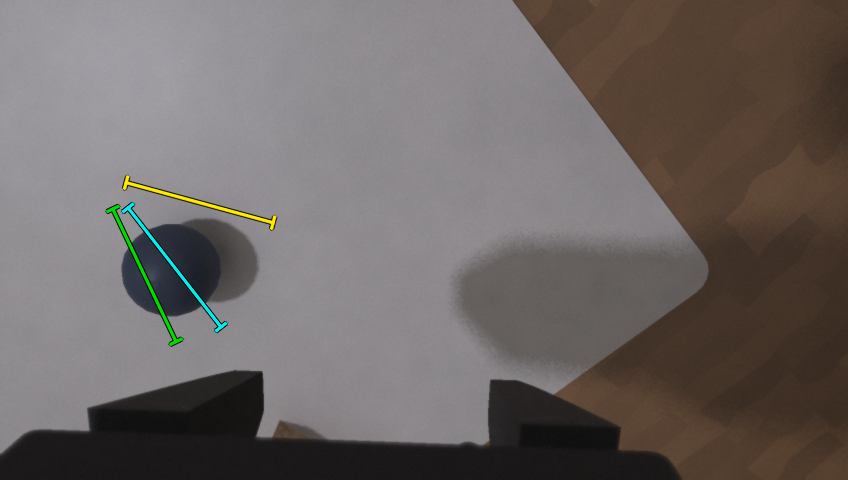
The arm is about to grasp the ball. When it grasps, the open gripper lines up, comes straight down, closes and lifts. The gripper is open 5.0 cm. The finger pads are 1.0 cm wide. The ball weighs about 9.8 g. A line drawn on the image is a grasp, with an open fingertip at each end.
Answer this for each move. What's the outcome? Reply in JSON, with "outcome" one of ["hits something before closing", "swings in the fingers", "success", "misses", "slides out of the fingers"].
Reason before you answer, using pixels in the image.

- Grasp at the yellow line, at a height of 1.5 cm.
Open fingertips: [126, 182] and [273, 222]
Way in: clear.
Between the pads: nothing. They close 0.5 cm to the side of it.
Answer: {"outcome": "misses"}
